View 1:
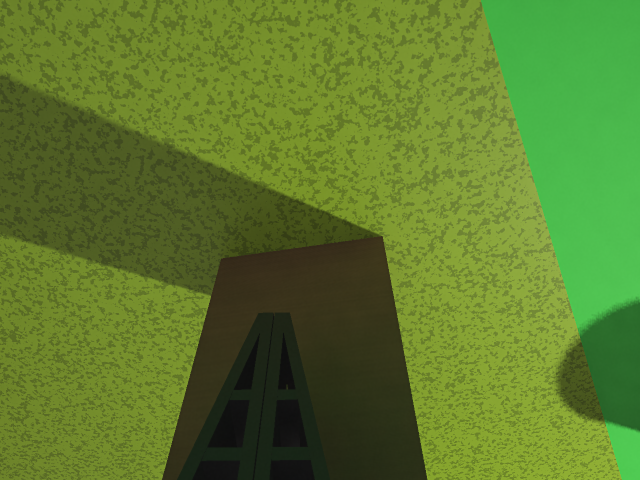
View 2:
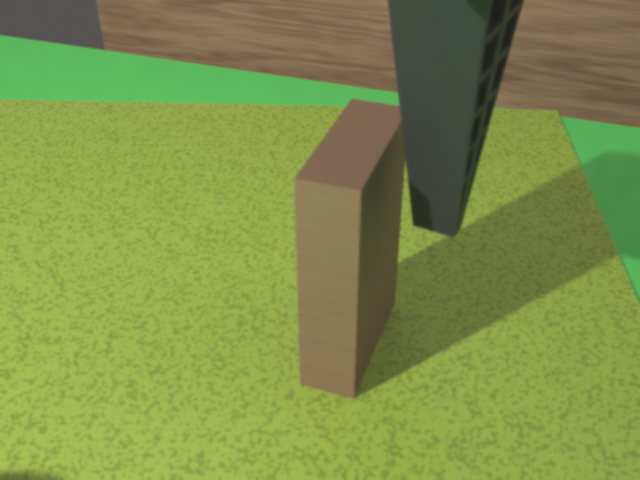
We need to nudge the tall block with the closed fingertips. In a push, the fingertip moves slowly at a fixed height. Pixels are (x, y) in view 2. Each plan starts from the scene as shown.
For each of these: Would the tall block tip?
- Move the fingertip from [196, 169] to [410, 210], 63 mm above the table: Yes
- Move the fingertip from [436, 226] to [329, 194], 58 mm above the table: Yes
